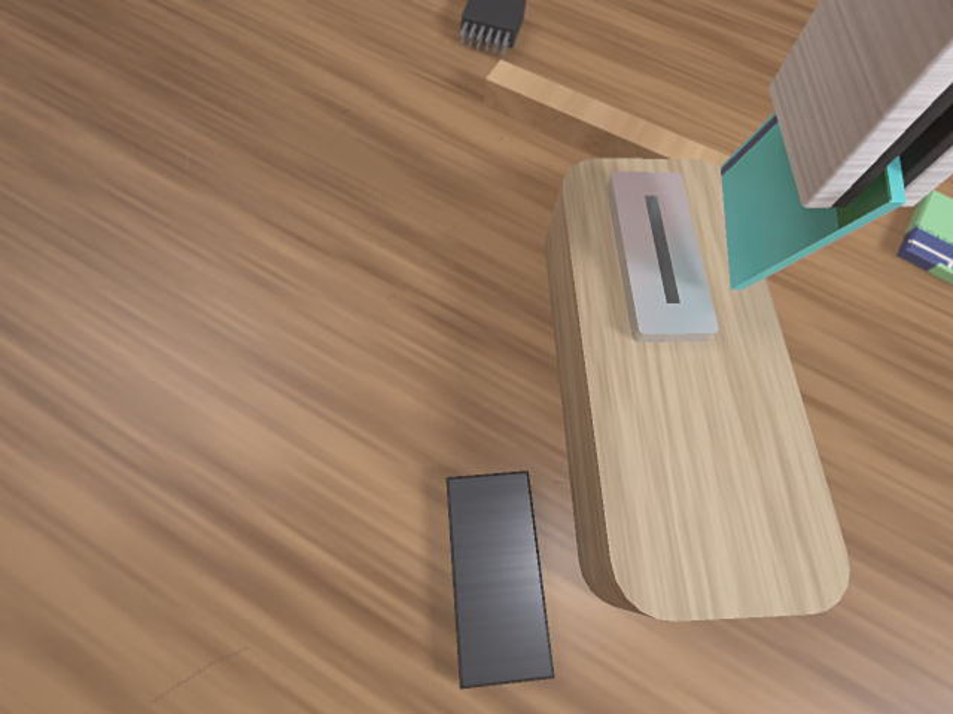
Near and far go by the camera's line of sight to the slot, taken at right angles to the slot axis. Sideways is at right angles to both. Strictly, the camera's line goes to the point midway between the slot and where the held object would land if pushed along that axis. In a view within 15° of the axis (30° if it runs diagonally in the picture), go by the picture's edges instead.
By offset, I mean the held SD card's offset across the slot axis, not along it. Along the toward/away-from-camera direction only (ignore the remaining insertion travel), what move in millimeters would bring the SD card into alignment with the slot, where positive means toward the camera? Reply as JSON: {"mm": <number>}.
{"mm": 7}
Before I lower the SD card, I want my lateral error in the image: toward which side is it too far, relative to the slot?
The right.
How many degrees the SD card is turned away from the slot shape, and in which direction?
2.6° clockwise
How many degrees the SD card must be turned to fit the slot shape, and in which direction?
2.6° counterclockwise
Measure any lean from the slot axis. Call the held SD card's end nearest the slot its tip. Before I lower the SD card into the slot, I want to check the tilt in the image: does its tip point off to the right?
No
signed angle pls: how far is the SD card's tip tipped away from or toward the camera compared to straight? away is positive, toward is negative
+7.7°
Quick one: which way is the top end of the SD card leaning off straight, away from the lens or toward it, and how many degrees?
Toward the lens, 7.7°
